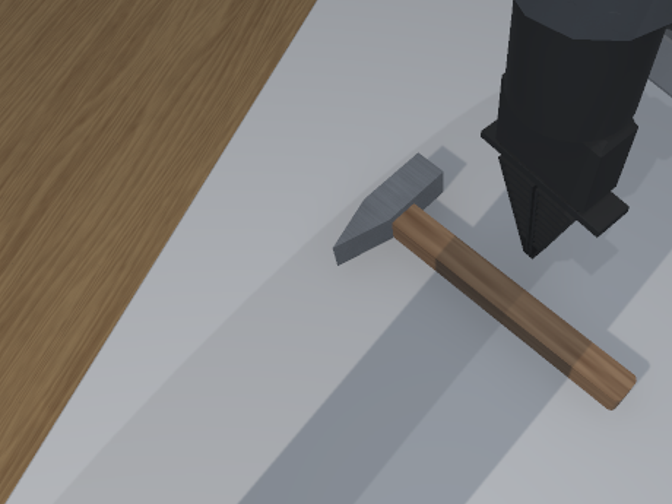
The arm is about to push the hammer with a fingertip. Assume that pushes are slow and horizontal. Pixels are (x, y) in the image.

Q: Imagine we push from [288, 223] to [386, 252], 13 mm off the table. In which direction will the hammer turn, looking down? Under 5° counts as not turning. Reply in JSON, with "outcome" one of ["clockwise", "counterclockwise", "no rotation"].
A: {"outcome": "counterclockwise"}
